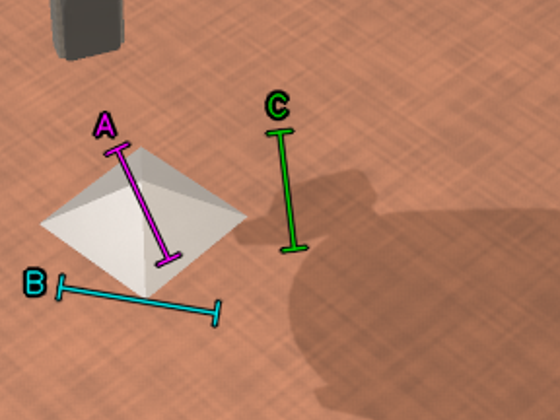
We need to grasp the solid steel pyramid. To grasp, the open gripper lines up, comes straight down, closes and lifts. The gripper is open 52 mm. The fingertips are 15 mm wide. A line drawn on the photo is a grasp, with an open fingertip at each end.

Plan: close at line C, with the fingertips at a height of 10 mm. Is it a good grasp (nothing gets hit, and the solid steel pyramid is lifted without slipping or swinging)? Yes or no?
No
